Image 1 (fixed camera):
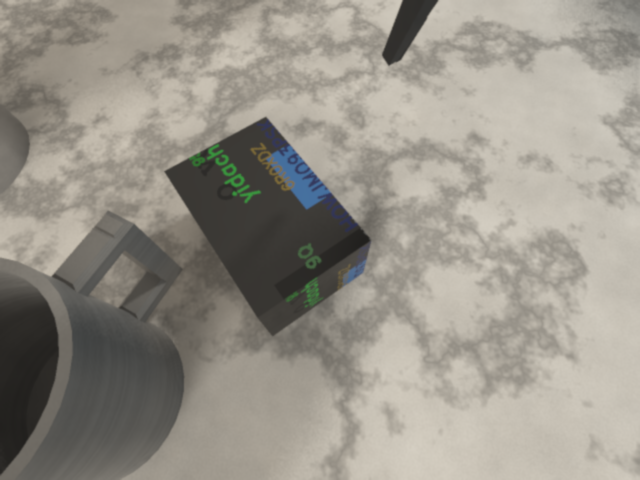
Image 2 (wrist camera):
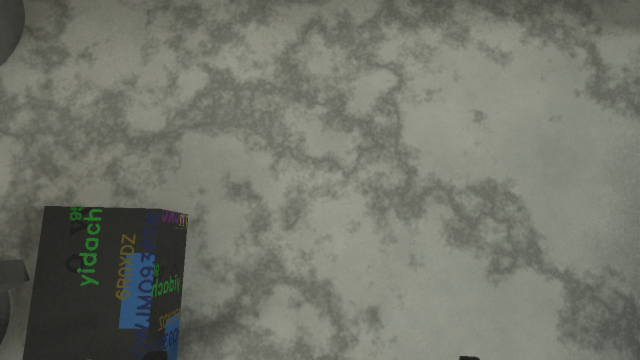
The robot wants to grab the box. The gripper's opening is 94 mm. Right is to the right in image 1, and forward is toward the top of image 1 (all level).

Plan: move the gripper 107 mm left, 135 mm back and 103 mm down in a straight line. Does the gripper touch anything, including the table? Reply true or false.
true
